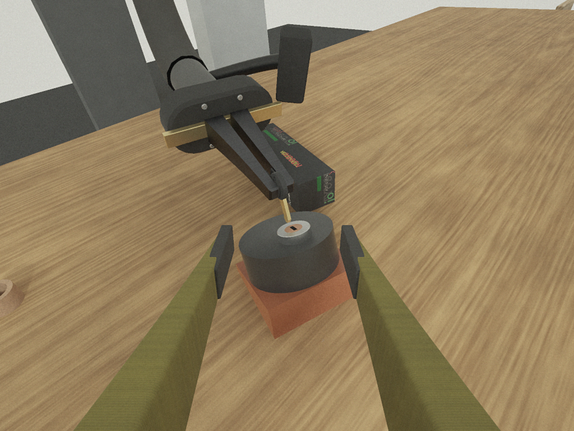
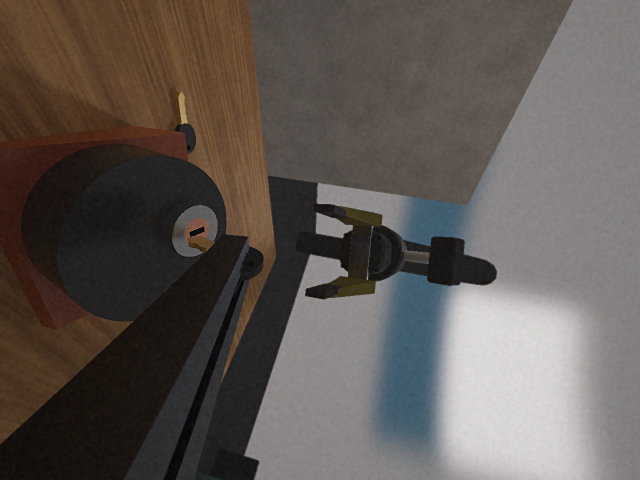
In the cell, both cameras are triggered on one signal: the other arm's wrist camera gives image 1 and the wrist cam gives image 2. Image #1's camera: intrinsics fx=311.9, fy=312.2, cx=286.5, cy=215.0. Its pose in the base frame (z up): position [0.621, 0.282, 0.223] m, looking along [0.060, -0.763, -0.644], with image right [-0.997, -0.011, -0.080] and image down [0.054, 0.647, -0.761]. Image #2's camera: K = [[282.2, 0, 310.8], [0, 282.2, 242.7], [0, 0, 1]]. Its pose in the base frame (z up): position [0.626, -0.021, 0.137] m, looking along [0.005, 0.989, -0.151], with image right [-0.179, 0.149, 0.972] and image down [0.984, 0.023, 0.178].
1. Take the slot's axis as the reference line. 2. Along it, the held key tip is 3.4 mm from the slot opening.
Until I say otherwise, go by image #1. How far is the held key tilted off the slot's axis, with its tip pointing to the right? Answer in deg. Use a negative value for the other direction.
+0.1

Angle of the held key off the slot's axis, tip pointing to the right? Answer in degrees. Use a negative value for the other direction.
+0.1

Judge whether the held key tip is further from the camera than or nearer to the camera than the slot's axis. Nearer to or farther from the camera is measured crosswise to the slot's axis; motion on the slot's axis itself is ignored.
Further

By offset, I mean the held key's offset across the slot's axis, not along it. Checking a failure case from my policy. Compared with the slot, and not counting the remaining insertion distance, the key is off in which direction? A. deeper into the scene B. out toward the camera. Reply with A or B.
A

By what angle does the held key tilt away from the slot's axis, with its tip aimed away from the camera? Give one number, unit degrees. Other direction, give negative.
-0.4

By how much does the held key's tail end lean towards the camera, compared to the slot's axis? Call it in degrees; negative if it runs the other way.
-0.4

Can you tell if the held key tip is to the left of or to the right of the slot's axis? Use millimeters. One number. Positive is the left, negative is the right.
+2.6

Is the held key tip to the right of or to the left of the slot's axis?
Left
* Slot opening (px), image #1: [293, 228]
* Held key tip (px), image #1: [288, 221]
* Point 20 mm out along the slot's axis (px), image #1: [287, 204]
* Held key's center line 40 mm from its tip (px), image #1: [275, 173]
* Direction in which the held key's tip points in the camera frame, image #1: [0.23, 0.90, 0.37]
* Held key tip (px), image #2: [190, 239]
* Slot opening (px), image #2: [197, 231]
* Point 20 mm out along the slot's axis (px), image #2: [227, 245]
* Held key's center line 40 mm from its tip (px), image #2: [256, 270]
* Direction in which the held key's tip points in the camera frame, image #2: [-0.84, -0.32, 0.43]
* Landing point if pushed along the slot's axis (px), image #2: [185, 237]
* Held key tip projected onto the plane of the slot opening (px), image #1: [289, 225]

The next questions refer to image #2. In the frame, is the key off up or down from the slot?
down

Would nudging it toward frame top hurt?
No
